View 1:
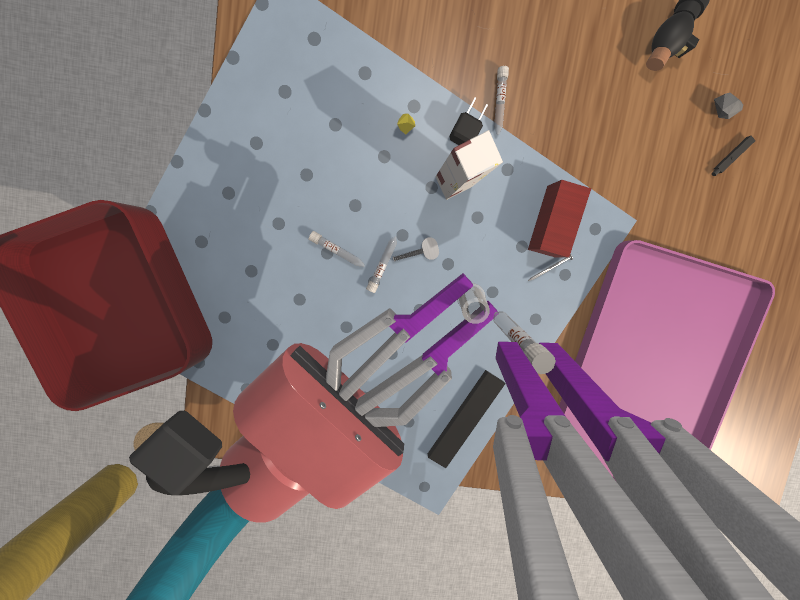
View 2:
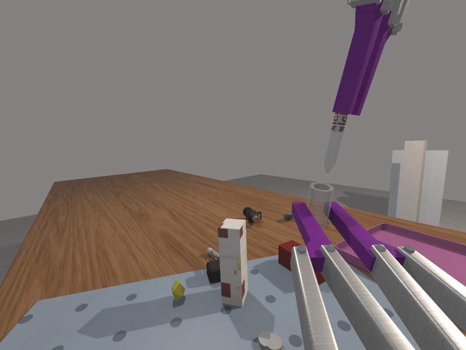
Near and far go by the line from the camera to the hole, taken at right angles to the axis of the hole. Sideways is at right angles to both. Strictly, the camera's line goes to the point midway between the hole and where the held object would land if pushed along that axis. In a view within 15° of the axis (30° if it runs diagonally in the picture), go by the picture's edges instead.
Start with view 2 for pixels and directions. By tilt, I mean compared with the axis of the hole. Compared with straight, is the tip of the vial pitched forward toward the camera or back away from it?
The tip is pitched forward toward the camera.
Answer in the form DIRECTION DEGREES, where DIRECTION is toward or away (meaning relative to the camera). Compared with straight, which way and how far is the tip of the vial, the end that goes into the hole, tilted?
toward 8
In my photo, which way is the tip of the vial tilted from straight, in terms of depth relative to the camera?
Toward the camera
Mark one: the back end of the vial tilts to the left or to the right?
right
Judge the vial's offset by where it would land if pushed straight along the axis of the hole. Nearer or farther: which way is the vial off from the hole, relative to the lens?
Farther
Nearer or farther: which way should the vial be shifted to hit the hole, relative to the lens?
Nearer
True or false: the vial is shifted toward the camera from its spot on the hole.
False
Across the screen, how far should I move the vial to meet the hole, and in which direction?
2 mm to the left
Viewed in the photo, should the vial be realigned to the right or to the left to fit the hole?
Left
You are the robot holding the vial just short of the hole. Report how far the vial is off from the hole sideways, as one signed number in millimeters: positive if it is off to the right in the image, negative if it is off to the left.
+2 mm
